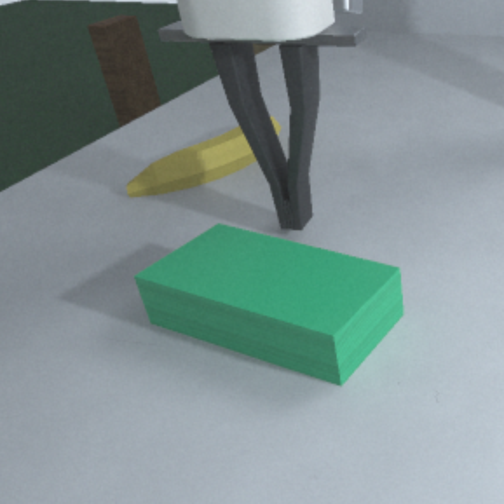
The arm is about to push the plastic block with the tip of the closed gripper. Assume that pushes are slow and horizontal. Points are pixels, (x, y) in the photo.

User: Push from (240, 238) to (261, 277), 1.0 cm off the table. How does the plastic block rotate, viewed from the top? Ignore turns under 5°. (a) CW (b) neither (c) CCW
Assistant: c
